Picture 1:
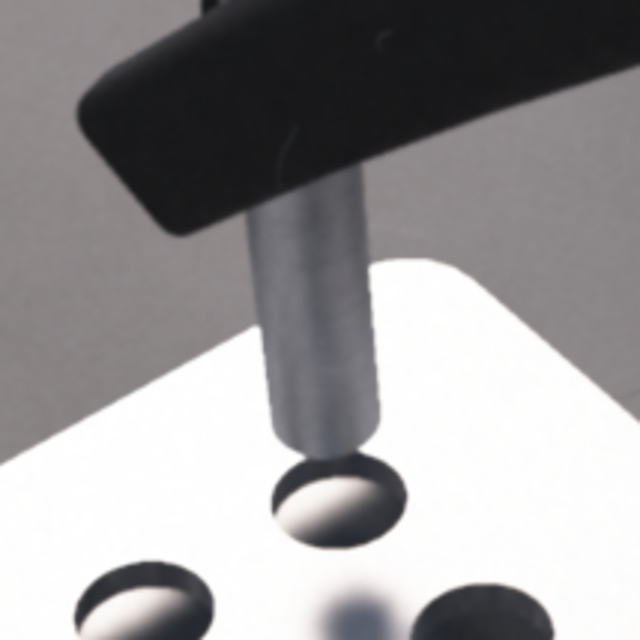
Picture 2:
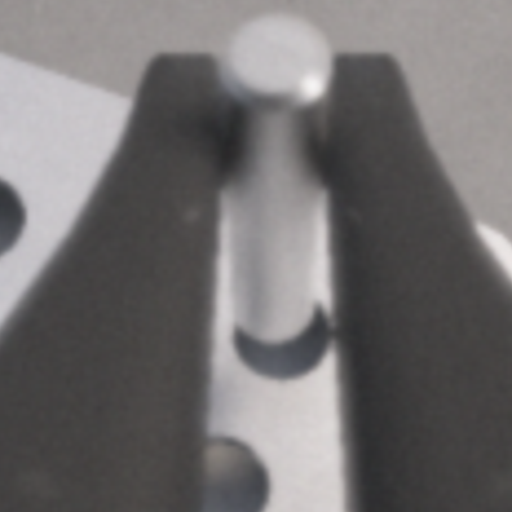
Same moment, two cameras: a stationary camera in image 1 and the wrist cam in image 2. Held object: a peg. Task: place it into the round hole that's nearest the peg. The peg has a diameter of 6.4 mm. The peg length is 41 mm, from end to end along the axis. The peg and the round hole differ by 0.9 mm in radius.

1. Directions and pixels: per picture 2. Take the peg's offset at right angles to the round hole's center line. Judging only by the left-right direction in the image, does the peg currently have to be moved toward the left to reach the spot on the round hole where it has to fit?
No

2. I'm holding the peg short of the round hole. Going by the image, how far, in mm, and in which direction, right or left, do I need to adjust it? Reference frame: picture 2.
0.8 mm, right

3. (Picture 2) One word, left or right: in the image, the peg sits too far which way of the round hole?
left
